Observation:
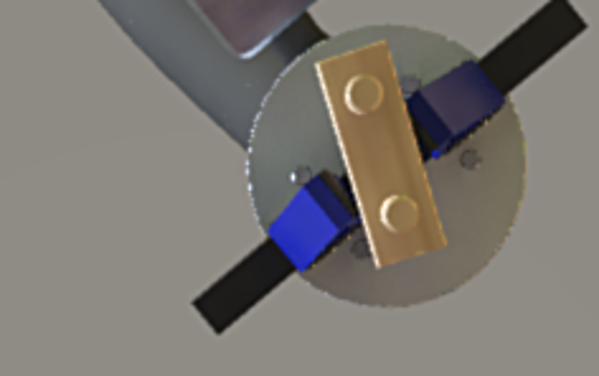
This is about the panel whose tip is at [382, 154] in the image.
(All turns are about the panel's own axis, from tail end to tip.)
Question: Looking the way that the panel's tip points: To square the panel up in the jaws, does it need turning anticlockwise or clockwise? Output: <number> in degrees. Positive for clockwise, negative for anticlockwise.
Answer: +22.0

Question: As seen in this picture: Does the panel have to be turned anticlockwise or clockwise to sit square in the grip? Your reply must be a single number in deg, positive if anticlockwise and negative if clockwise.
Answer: +22.0

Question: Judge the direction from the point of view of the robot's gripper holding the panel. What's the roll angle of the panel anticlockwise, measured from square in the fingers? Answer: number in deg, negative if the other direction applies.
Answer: +22.0

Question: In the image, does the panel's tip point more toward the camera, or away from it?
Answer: toward

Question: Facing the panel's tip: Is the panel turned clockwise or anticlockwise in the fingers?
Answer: clockwise
